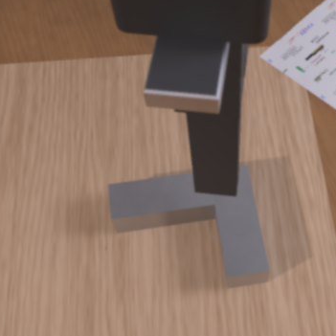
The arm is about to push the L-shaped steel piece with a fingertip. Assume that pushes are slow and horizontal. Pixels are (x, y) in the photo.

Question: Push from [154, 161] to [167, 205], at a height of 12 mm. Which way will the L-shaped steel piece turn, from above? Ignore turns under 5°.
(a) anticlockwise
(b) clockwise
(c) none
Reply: a
